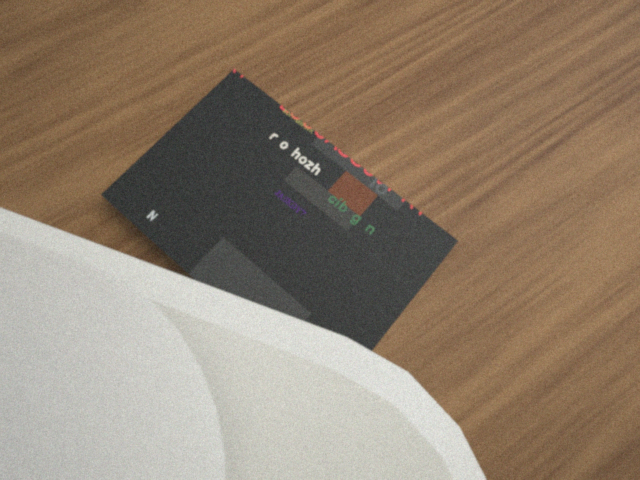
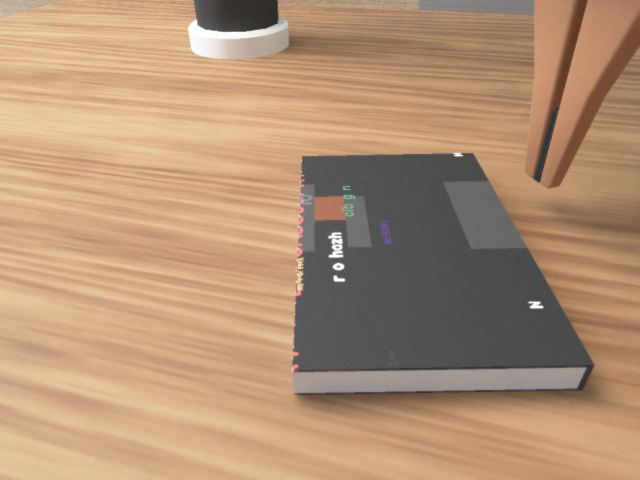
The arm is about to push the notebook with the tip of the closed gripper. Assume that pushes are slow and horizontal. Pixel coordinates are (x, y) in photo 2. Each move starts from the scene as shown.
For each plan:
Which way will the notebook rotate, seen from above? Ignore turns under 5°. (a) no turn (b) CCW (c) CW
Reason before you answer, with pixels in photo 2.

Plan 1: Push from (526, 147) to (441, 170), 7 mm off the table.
Center of mass: (406, 243)
Looking along the push, its line passes 41 mm right of the center of mass.
Pushing on the right turns it counterclockwise.
Answer: b

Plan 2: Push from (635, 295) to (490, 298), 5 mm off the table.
Center of mass: (406, 243)
Looking along the push, its line passes 32 mm left of the center of mass.
Pushing on the left turns it clockwise.
Answer: c

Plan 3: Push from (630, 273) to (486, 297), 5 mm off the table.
Center of mass: (406, 243)
Looking along the push, its line passes 36 mm left of the center of mass.
Pushing on the left turns it clockwise.
Answer: c

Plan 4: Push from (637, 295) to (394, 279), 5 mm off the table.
Center of mass: (406, 243)
Looking along the push, its line passes 22 mm left of the center of mass.
Pushing on the left turns it clockwise.
Answer: c

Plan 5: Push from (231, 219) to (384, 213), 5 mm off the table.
Center of mass: (406, 243)
Looking along the push, its line passes 23 mm left of the center of mass.
Pushing on the left turns it clockwise.
Answer: c
